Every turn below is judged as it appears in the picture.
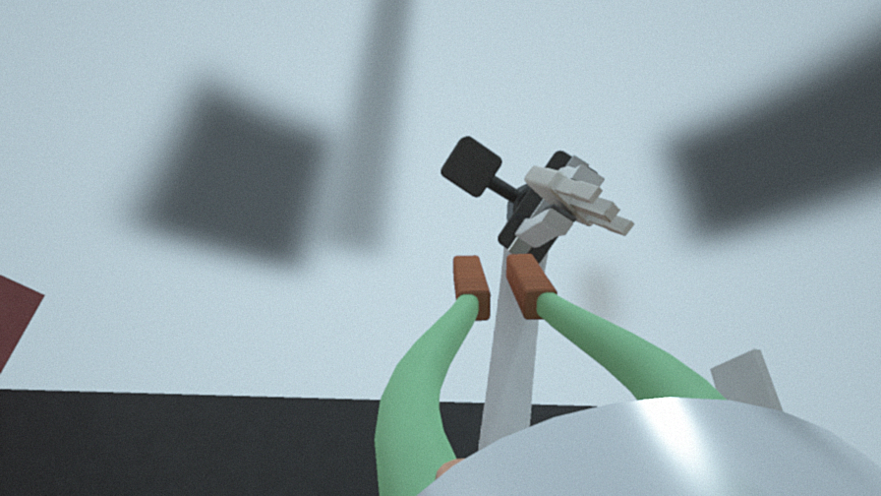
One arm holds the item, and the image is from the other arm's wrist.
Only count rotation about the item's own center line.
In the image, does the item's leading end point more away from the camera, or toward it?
Toward
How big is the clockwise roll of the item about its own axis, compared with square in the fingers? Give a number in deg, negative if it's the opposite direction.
5
